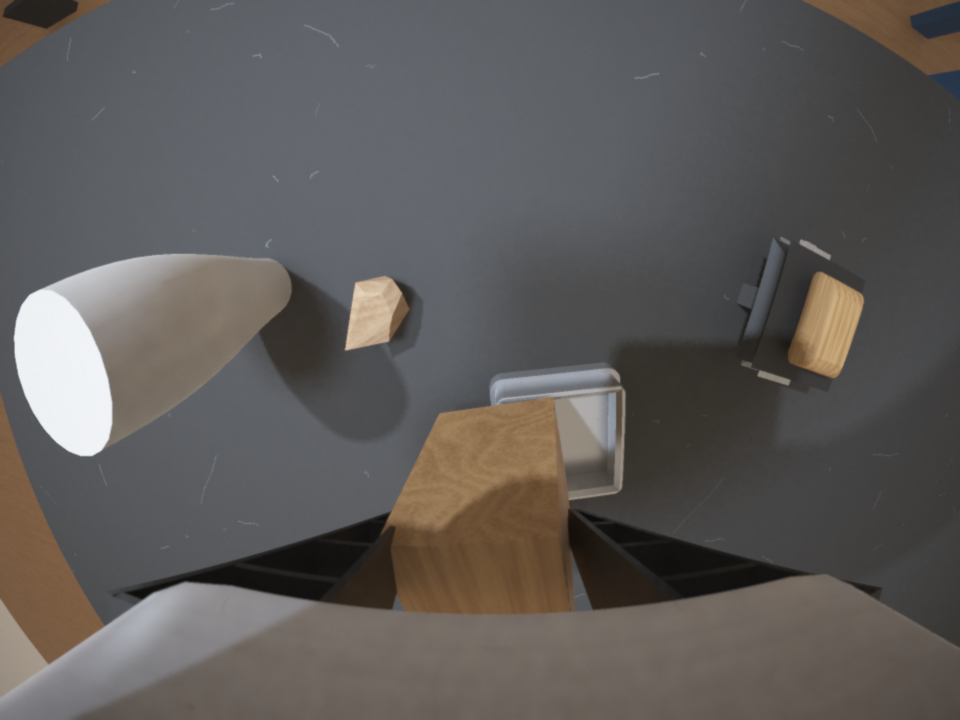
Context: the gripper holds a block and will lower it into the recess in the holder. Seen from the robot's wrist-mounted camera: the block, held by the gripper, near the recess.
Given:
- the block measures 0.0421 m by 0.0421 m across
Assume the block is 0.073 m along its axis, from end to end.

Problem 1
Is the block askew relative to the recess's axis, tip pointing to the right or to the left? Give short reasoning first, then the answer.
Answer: Tip at (506, 454)
50 mm back along its center line: (492, 543)
If it were straight, that would be at (514, 542)
The difference has a component of 22.2 px to the left
At about 3.53 px/mm, that's 22.2 / 3.53 = 6.3 mm
Its tail end leans asin(6.3 / 50) = 7° that way, so its tip points to the right
=> Right
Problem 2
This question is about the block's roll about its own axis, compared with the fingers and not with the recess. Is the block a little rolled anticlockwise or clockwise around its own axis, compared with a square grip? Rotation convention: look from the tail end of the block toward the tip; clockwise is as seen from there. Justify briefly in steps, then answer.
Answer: Across its tip, its midline runs from (453, 461) to (561, 447)
Square in the fingers, that would run from (451, 450) to (561, 458)
So it's rolled about 13° anticlockwise
=> Anticlockwise
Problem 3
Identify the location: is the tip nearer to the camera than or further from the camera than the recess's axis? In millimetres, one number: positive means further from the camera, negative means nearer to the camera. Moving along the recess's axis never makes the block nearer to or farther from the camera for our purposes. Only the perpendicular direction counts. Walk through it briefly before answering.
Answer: Tip at (506, 454), recess at (564, 450)
Gap along the axis ≈ 4.2 mm
Pushed straight in, it lands at (505, 449)
Its miss has a component of 14.1 px nearer to the camera
Scale that way ≈ 2.2 px/mm
Offset = 14.1 / 2.2 = 6.4 mm
=> -6.4
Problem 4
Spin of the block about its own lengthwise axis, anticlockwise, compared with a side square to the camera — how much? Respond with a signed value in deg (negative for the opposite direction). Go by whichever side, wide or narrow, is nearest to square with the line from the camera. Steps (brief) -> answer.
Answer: Across its tip, its midline runs from (453, 461) to (561, 447)
Square to the camera, that would run from (451, 446) to (561, 462)
So it's rolled about 18° anticlockwise
=> 18
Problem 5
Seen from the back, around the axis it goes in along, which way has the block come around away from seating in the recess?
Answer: Counterclockwise
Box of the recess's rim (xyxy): [505, 394, 617, 500]
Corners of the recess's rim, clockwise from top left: (505, 406), (617, 394), (615, 487), (513, 500)
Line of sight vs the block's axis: 31°
